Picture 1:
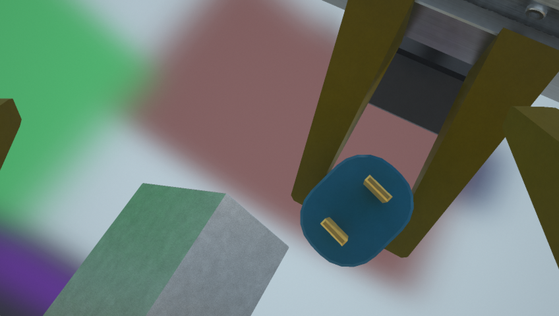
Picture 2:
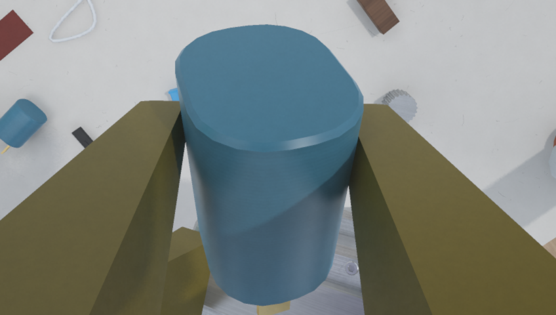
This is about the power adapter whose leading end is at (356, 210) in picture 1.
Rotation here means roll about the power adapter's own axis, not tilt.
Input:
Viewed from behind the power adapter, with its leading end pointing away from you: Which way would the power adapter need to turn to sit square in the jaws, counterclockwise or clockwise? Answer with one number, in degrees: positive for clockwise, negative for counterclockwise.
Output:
+18

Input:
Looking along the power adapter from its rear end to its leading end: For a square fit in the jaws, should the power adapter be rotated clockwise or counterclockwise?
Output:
clockwise

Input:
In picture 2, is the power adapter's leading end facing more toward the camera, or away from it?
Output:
away

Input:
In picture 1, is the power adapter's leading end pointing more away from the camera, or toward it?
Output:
toward

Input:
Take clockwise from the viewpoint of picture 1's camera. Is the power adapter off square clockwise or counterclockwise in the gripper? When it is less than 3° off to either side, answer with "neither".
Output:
clockwise
